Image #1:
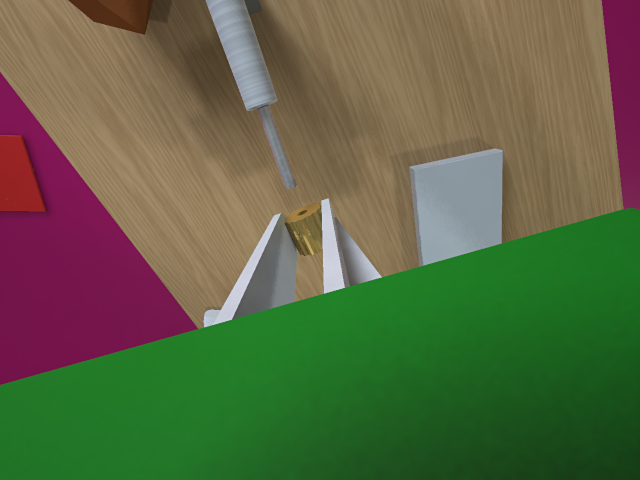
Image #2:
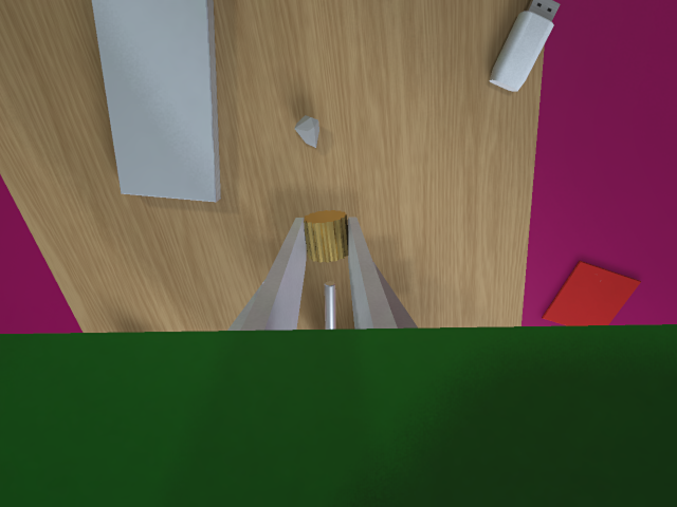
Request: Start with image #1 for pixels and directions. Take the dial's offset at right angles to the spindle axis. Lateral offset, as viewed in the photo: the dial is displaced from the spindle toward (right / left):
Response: Right
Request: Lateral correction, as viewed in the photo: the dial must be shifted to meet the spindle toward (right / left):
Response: Left
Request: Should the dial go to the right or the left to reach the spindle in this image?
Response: The left
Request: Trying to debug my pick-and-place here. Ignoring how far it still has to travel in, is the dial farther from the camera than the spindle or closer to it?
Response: Farther
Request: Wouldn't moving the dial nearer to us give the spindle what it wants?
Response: Yes
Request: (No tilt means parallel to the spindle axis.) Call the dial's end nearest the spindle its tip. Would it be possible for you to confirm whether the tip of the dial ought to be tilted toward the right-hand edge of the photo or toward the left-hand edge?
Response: It ought to be tilted toward the right-hand edge.
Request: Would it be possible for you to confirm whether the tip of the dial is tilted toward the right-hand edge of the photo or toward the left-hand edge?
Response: It is tilted toward the left-hand edge.
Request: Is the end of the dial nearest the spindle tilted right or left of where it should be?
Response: left
